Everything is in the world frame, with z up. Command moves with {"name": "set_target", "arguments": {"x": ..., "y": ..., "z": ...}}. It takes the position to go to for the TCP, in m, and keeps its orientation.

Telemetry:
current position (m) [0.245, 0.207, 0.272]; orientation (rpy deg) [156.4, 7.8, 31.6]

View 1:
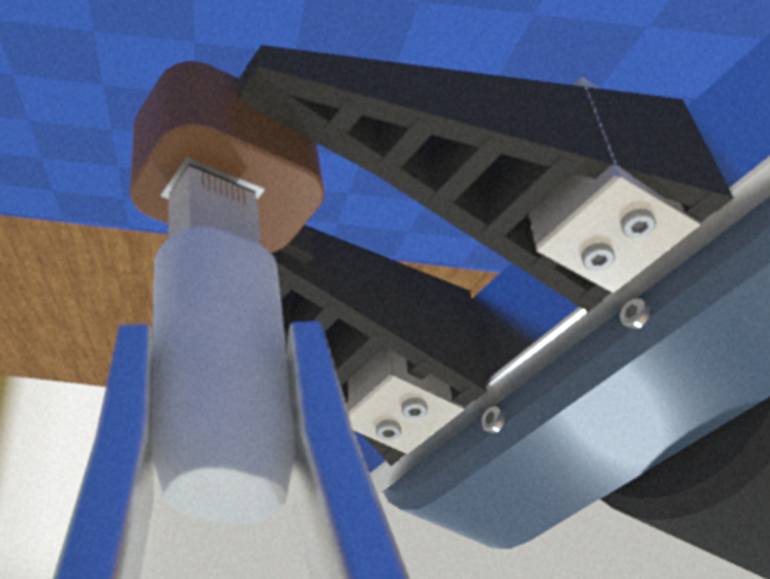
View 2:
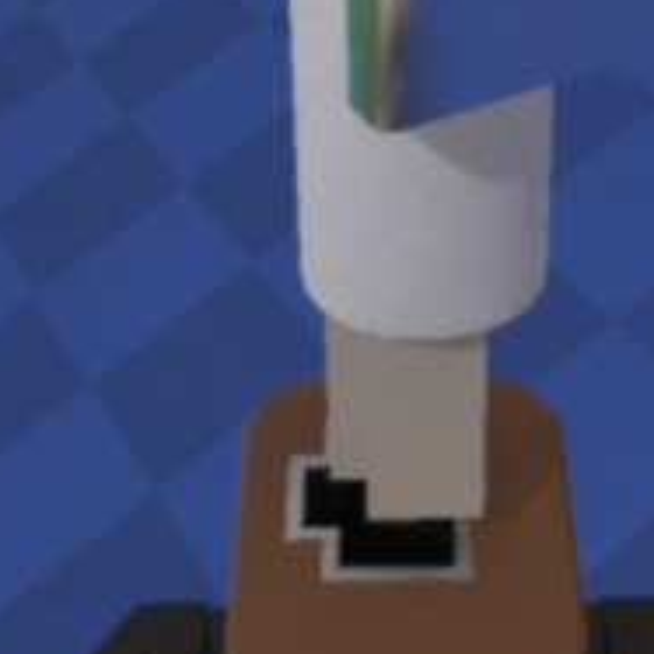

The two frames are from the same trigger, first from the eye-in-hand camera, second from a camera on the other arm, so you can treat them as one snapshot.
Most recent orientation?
[156.4, 7.8, 31.6]
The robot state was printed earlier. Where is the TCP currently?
[0.245, 0.207, 0.272]
